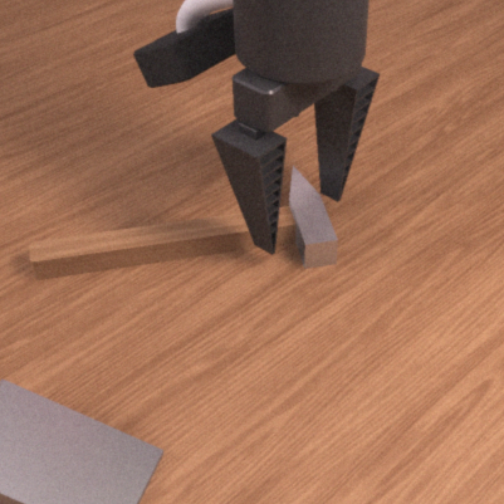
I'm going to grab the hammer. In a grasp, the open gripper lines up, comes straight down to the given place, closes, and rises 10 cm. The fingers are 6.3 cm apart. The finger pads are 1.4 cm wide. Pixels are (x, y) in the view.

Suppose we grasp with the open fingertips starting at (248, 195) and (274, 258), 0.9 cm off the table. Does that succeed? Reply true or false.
true
